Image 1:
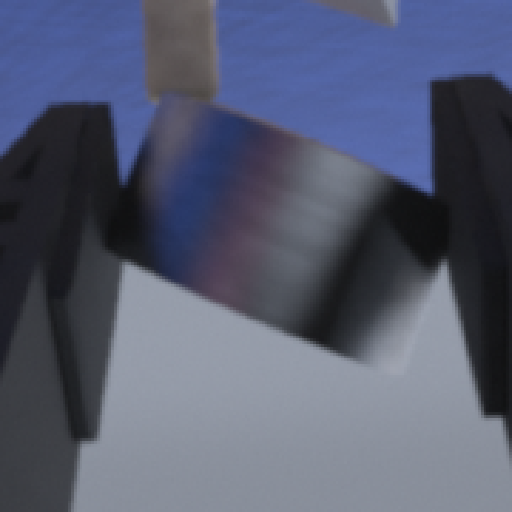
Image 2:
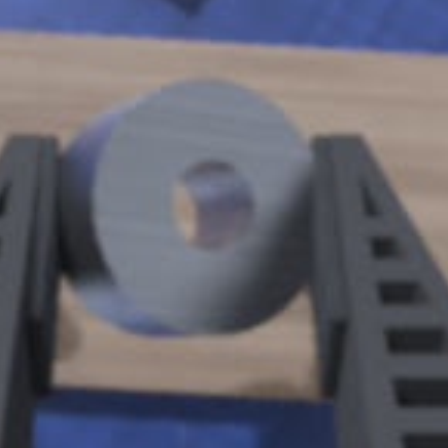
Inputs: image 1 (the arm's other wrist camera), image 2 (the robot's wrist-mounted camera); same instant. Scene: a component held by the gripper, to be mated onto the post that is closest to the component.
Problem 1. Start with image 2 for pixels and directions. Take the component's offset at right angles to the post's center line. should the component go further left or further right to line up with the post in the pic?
further right
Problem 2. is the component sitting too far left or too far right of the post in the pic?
too far left
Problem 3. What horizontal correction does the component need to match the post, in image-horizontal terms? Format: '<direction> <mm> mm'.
right 12.1 mm
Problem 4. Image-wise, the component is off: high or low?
Low
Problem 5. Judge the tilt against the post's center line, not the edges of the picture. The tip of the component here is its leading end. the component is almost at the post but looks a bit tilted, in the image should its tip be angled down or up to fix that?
its tip should be angled up.
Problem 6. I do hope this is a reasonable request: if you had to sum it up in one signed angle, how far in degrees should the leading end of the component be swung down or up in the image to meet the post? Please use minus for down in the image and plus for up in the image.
+2°
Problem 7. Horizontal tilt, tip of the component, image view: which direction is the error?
Left
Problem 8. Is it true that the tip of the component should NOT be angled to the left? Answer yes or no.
yes
